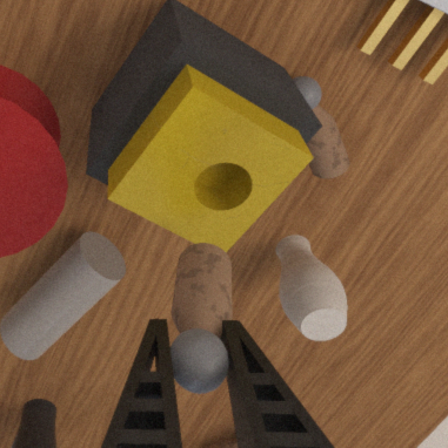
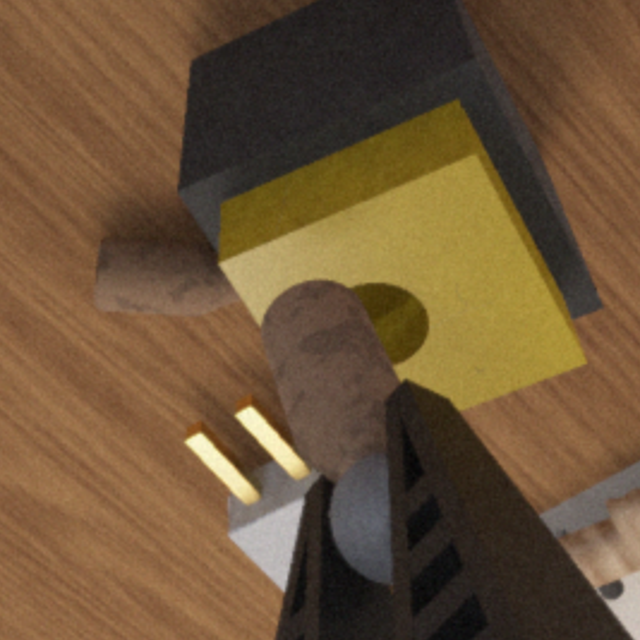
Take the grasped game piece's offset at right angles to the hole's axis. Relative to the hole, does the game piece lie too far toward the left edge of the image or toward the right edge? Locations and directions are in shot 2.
It lies too far toward the left edge.

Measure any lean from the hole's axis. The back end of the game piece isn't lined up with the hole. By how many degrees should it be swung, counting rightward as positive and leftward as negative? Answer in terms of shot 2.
-12°

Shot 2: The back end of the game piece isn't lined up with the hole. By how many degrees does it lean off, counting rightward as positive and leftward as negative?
+12°

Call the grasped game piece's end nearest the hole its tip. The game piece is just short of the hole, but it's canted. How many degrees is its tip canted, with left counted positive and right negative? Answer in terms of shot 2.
+12°

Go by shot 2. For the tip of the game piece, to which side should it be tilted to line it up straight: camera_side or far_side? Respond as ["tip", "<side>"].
["tip", "camera_side"]

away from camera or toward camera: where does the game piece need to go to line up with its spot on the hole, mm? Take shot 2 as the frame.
away from camera, 13 mm
